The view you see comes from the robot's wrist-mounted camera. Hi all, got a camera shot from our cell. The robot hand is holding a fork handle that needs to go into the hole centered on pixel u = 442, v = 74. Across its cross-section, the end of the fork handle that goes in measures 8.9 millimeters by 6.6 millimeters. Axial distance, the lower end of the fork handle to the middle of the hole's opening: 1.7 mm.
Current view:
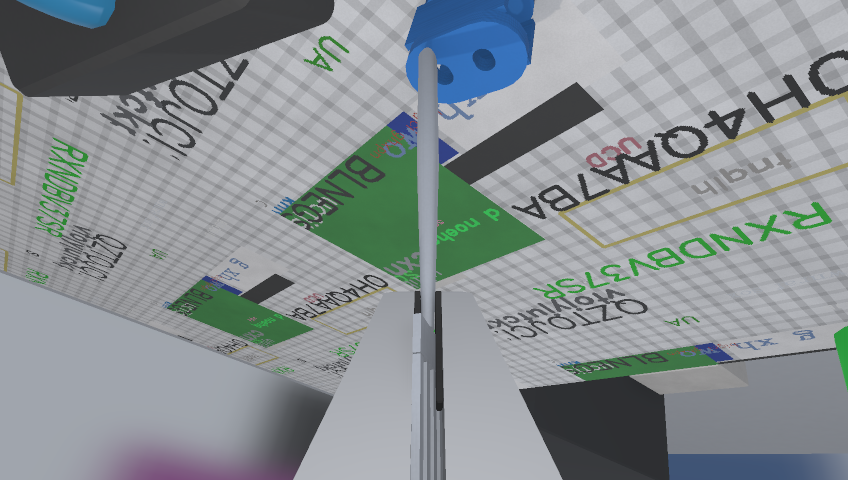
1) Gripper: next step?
Tilt the fork handle's back end 10 degrees to the left and 5 degrees away from the viewer, pivoting on its leading end. Roll it 13 degrees anticlockwise, as seen from its back end. Move the fork handle 0.80 cm to the right and 0.95 cm away from the viewer. Then guide it straight in.

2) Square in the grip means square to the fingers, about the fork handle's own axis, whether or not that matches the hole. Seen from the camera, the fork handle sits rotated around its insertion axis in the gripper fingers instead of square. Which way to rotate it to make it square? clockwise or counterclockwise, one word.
clockwise

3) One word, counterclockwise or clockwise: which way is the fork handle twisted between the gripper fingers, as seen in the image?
counterclockwise

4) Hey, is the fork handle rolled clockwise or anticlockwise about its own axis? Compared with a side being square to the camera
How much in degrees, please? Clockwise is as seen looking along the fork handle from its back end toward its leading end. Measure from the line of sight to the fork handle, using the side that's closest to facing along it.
17 degrees anticlockwise
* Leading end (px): [427, 53]
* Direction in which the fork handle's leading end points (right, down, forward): [0.00, -0.82, 0.58]
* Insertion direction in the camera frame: [0.18, -0.83, 0.52]
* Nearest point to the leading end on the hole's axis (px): [441, 77]
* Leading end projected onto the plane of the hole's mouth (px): [428, 50]
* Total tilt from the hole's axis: 11 degrees
